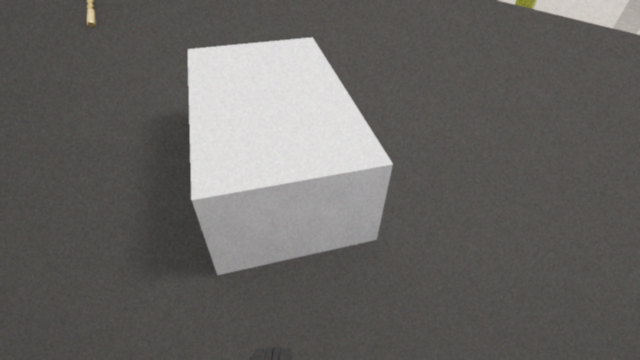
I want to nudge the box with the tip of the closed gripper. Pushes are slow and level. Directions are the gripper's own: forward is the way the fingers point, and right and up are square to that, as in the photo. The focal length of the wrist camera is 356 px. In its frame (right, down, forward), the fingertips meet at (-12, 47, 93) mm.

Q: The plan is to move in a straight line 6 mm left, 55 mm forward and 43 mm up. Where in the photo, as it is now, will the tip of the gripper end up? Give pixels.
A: (274, 176)

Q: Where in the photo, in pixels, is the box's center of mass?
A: (273, 135)

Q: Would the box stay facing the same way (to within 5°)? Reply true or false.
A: true
